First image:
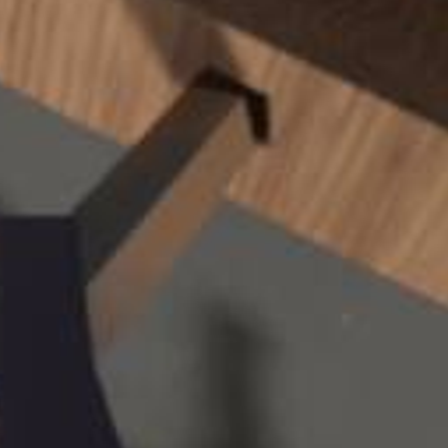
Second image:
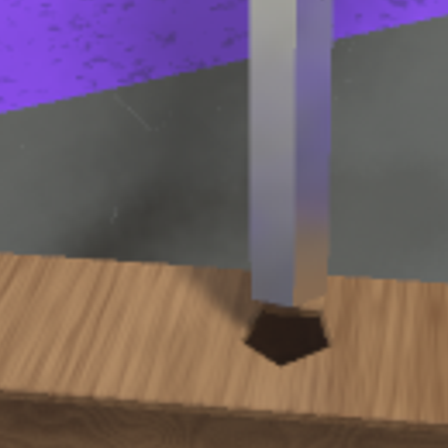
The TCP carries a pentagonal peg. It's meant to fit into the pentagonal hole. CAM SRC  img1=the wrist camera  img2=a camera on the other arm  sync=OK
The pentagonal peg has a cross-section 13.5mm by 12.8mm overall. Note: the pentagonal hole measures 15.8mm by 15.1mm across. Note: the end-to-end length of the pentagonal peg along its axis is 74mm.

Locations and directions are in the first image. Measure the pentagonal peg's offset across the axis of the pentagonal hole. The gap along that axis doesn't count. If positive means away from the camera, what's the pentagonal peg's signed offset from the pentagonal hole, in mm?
-3.1 mm
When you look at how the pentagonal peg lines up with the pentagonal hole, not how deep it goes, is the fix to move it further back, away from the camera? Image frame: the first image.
Yes
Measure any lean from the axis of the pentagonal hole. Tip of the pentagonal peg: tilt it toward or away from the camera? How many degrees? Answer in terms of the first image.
Toward, 18°
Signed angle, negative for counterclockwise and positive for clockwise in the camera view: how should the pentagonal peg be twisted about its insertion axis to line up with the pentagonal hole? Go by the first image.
16°
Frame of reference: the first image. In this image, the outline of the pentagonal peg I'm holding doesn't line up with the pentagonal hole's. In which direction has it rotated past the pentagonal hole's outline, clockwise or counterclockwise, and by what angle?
Counterclockwise, 16°.
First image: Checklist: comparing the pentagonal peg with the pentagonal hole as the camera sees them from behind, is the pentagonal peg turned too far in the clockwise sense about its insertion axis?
No
